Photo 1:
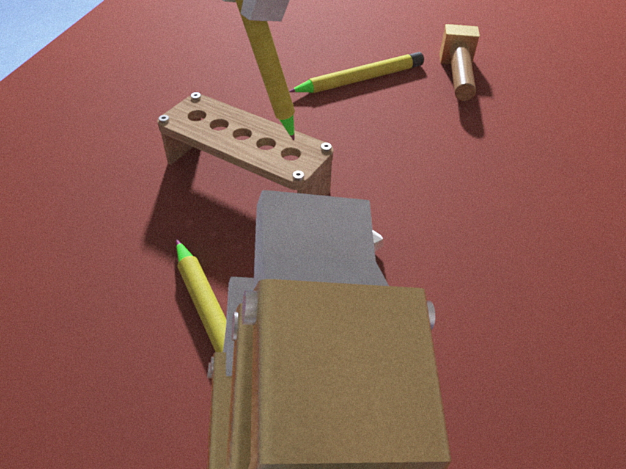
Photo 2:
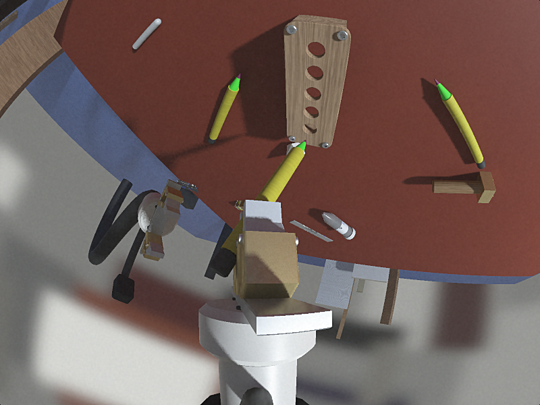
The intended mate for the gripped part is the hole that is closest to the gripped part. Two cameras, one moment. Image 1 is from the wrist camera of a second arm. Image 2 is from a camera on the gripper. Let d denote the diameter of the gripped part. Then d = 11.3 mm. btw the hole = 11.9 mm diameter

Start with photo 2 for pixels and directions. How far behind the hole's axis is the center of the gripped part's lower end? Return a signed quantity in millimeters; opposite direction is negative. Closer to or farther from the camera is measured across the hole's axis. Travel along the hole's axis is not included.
+2.8
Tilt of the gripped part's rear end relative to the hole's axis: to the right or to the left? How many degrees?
left, 11 degrees
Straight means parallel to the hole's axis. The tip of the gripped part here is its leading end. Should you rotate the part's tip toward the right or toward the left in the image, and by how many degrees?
Toward the left, 11°
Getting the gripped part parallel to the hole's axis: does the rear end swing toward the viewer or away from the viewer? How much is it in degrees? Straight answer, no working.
away, 9 degrees
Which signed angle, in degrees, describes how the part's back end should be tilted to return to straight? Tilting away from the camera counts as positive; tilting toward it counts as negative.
+9°
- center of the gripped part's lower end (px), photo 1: (293, 139)
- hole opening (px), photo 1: (290, 153)
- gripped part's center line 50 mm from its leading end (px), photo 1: (269, 64)
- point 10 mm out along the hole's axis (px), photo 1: (290, 140)
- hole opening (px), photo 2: (309, 128)
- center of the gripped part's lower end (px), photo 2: (305, 140)
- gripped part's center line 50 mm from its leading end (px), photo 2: (280, 177)
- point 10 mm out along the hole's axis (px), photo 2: (307, 136)
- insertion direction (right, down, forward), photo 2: [0.30, -0.85, 0.43]
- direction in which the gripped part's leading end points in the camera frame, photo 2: [0.46, -0.71, 0.54]
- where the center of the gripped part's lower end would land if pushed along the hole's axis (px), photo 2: (308, 131)
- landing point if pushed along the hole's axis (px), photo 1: (293, 156)
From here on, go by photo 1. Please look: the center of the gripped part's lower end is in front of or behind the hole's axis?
in front
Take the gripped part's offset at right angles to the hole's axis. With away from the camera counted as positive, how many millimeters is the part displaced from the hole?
-2.2 mm
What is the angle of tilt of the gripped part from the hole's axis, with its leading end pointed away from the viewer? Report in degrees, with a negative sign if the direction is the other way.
+2
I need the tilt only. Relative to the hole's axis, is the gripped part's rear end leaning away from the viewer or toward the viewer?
toward
